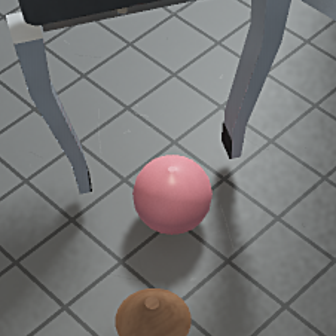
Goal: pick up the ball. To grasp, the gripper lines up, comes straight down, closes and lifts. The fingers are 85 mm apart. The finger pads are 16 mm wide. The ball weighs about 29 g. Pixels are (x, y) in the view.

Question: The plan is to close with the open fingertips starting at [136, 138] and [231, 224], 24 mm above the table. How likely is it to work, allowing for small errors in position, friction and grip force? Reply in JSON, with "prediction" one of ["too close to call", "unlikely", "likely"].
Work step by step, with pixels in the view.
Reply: Way in: clear.
The fingers overlap it by 21 mm from their tips.
Width at the pads: 44 mm
Once gripped, the pads press on it about 15° from head-on.
Weight: about 29 g
Center of mass: [172, 194], 11 mm horizontally from the middle of where it's gripped
The pads can hold that.
Answer: {"prediction": "likely"}
